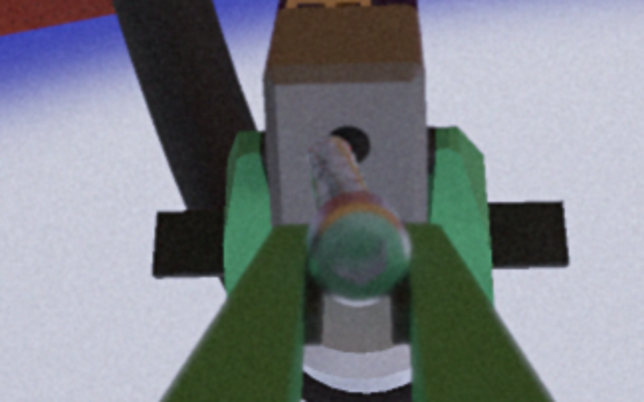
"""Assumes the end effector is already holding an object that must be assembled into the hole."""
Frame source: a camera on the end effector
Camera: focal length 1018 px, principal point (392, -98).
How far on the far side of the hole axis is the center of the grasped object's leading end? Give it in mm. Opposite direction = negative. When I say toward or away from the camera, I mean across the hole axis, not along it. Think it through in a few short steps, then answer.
Leading end at (329, 157), hole at (347, 146)
Gap along the axis ≈ 12.2 mm
Pushed straight in, it lands at (333, 111)
Its miss has a component of 34.1 px closer to the camera
Scale that way ≈ 6.1 px/mm
Offset = 34.1 / 6.1 = 5.6 mm
So: -5.6
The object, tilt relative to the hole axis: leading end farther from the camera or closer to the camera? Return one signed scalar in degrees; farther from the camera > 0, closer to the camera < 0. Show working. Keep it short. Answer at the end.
Leading end at (329, 157)
30 mm back along its center line: (349, 218)
If it were straight, that would be at (318, 314)
The difference has a component of 84.5 px closer to the camera
At about 8.1 px/mm, that's 84.5 / 8.1 = 10.4 mm
Its back end leans asin(10.4 / 30) = 20° that way, so its leading end points farther from the camera
So: 20
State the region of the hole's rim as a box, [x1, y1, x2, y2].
[324, 125, 370, 166]
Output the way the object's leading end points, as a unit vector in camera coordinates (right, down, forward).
[-0.13, 0.04, 0.99]
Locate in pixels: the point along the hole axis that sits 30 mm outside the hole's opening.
(342, 282)
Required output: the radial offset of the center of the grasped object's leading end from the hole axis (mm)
6.1
